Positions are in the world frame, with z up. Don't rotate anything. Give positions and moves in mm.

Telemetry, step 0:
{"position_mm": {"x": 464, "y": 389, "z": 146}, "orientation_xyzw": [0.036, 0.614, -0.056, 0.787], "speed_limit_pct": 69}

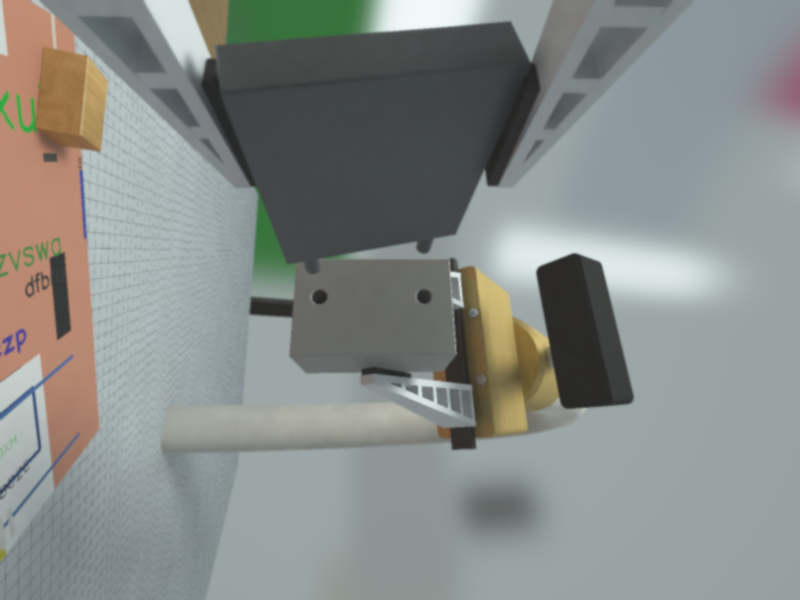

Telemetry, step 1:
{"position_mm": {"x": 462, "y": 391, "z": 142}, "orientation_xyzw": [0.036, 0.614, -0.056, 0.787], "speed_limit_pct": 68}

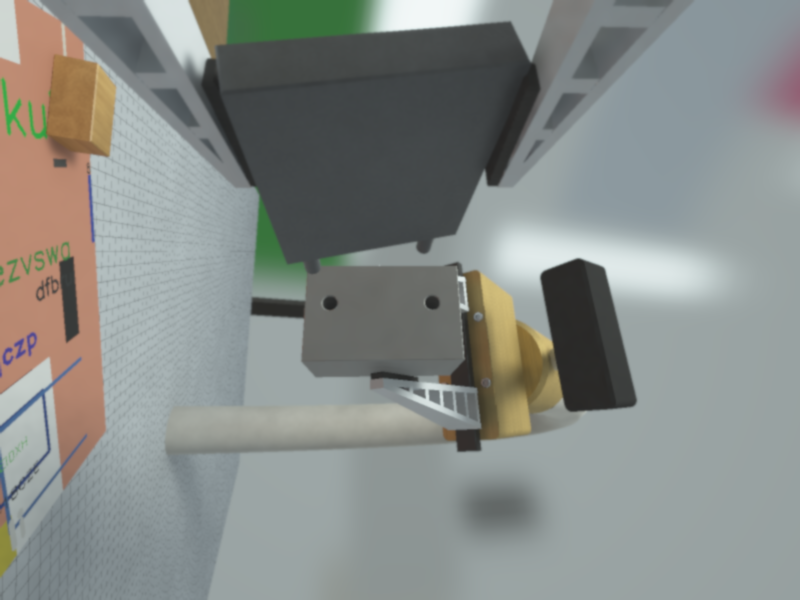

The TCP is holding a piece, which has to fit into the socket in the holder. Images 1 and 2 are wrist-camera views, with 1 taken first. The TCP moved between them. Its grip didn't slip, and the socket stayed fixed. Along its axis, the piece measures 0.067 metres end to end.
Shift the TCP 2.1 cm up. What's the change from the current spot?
{"x": 0, "y": 0, "z": 21}
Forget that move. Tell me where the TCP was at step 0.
{"x": 464, "y": 389, "z": 146}
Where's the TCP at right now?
{"x": 462, "y": 391, "z": 142}
